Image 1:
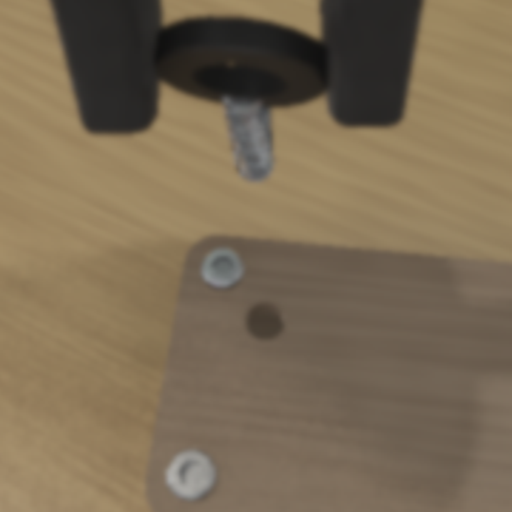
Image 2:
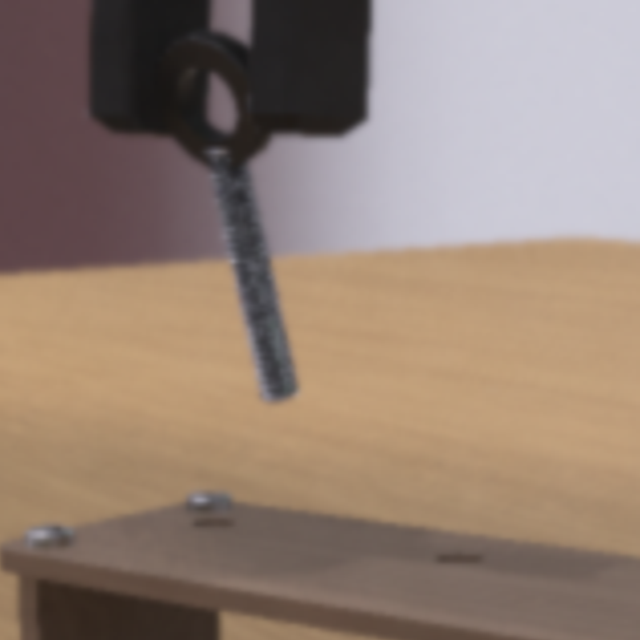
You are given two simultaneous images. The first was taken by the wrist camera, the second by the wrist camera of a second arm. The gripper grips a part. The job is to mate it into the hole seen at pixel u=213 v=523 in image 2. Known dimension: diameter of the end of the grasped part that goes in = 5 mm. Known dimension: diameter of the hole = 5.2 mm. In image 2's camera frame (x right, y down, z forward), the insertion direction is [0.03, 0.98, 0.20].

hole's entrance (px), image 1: (265,321)
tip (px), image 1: (255,165)
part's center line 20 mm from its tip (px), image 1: (249,121)
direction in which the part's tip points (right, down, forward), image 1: [0.03, 0.29, 0.96]
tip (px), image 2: (280,395)
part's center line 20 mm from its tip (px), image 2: (246,241)
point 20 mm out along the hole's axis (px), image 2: (210,352)
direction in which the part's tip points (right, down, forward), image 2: [0.23, 0.87, 0.43]
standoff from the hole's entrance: 13 mm
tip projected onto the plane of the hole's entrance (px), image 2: (282,500)
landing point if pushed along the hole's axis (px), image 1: (257,214)

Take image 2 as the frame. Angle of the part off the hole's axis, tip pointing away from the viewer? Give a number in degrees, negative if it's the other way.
15

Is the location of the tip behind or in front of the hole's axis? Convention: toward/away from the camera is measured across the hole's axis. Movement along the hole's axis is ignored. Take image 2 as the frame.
behind

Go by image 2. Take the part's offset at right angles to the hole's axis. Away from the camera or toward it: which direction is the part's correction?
Toward the camera.

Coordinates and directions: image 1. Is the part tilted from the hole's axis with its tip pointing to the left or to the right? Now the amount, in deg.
1 deg right

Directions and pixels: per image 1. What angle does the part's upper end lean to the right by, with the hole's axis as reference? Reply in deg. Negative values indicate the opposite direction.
-1
